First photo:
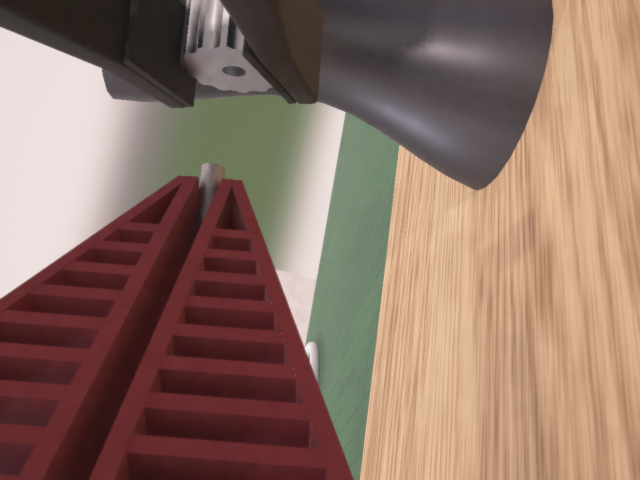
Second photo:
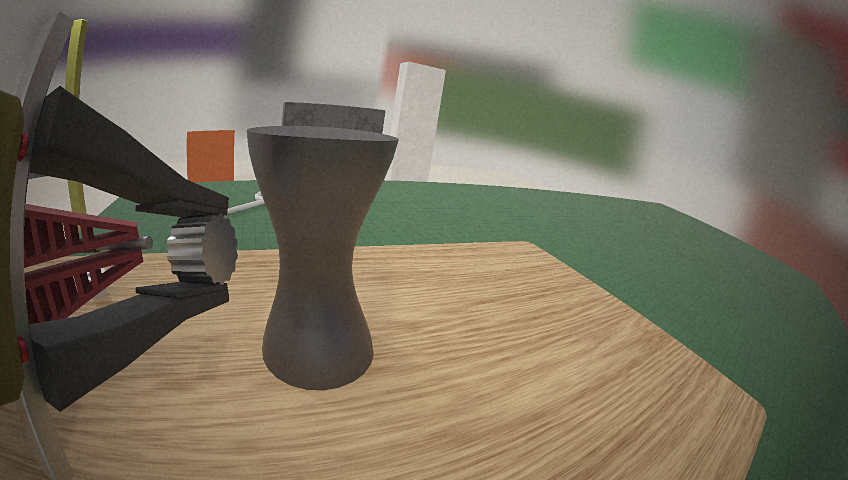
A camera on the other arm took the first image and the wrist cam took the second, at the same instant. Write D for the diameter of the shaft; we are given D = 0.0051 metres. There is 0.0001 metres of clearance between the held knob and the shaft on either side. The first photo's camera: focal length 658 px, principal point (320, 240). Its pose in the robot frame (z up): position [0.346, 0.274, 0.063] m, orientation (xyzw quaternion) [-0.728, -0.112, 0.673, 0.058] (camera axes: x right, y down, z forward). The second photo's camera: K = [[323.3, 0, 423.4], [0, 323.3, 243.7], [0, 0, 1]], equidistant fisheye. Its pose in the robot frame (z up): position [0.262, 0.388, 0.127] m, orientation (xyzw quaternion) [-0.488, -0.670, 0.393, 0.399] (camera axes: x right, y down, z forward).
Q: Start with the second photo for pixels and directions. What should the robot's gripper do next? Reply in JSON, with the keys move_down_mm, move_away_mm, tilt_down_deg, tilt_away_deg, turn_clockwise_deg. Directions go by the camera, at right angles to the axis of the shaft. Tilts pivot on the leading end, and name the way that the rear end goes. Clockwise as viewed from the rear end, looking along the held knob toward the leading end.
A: {"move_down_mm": -3.1, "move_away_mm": 2.0, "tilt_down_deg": 0, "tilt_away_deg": 3, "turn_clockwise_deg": 0}
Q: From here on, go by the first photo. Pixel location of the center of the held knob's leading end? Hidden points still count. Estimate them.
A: (234, 71)
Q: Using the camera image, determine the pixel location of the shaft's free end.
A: (213, 167)
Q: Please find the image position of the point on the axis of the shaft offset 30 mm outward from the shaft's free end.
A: (228, 43)
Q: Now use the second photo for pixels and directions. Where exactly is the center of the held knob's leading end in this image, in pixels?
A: (187, 249)
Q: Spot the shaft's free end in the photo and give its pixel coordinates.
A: (149, 242)
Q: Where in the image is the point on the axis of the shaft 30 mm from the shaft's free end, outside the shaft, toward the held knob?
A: (208, 240)
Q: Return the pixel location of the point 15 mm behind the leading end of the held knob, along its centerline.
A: (220, 249)
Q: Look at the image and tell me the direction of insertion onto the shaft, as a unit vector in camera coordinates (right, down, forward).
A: [-0.99, 0.02, -0.10]
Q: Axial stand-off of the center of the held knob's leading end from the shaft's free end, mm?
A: 22 mm
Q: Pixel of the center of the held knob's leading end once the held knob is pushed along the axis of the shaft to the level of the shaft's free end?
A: (146, 250)
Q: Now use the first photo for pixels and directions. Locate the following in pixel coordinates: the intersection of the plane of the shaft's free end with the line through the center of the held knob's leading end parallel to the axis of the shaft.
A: (223, 163)
